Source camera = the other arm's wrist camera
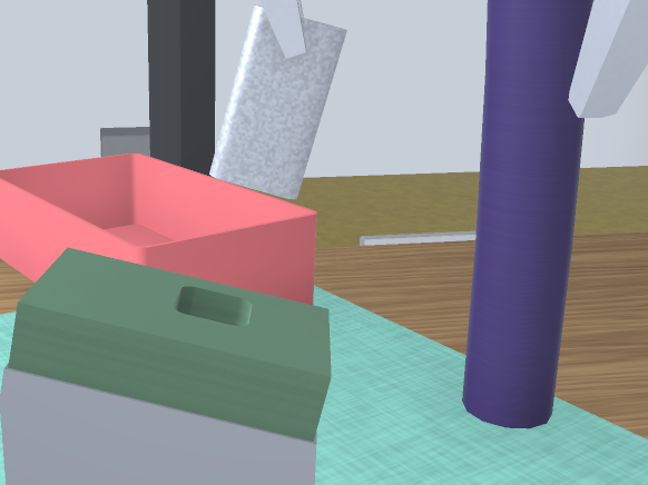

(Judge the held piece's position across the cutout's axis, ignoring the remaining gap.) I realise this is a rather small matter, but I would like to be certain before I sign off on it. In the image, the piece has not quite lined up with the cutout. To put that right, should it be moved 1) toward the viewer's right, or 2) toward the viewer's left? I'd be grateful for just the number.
2
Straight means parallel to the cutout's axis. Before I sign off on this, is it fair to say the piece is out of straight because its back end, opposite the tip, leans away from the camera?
Yes
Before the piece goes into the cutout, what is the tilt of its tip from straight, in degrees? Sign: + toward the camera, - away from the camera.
+2°
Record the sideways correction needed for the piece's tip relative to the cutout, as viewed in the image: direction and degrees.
Right, 3°
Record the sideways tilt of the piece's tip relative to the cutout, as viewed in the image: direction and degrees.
Left, 3°
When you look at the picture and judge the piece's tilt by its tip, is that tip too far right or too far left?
The tip is too far left.
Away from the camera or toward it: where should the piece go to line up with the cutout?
Away from it
